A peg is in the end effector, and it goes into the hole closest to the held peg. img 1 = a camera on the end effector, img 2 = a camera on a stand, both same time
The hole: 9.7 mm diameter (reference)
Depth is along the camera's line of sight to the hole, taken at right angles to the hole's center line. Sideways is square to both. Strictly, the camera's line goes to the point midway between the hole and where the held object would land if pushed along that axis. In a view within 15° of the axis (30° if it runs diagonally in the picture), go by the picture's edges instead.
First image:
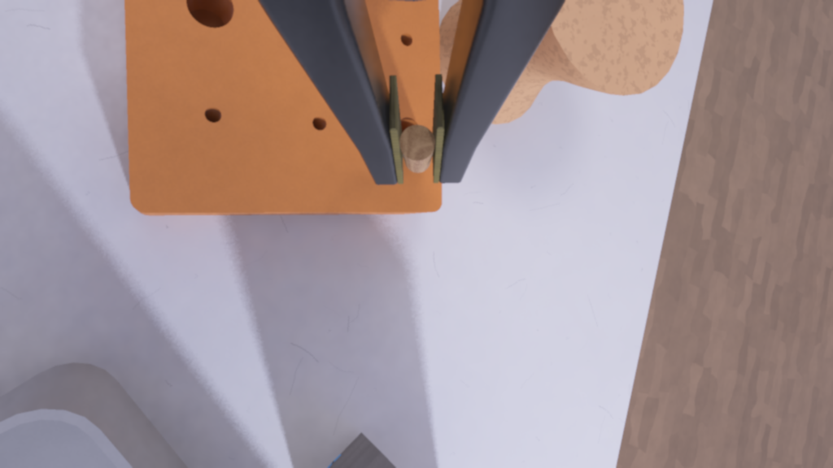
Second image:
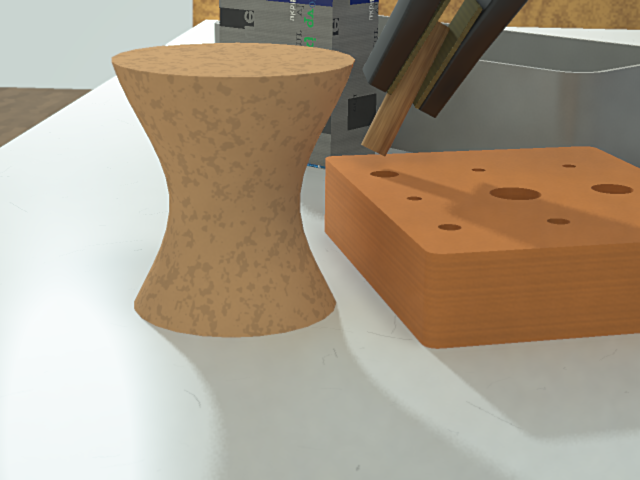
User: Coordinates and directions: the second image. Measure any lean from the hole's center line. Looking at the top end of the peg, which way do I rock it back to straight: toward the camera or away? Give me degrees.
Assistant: Toward the camera, 11°
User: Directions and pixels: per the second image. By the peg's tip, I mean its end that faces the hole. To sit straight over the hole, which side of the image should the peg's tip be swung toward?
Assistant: Right
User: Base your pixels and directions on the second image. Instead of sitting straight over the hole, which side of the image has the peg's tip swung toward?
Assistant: Left
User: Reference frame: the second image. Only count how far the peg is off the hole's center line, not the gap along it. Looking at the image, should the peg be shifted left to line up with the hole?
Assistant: No
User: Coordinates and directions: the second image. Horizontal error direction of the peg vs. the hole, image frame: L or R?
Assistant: L
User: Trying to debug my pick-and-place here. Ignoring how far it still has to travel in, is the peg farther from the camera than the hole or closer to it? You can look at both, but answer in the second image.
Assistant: Farther
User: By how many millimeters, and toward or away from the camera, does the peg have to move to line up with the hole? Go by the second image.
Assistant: 10.8 mm toward the camera.
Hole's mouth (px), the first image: (408, 130)
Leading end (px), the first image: (417, 159)
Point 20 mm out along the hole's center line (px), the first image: (434, 119)
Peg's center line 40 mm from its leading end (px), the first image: (417, 146)
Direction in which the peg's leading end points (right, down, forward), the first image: [0.00, -0.06, 1.00]
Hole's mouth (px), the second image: (384, 174)
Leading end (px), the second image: (373, 150)
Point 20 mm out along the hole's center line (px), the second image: (386, 115)
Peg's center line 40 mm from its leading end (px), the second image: (426, 45)
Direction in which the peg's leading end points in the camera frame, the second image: [-0.45, 0.89, 0.10]
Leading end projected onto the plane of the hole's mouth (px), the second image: (372, 166)
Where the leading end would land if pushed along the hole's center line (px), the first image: (410, 161)
